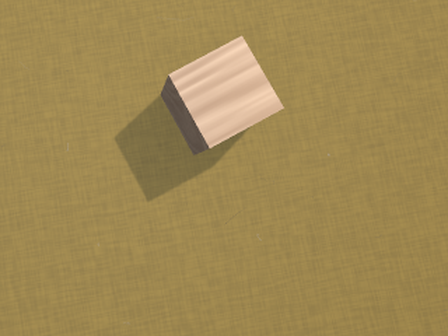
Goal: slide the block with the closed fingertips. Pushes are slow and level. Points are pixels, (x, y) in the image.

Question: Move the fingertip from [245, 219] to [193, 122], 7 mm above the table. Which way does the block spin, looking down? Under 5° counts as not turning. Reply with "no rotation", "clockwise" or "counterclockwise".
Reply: clockwise
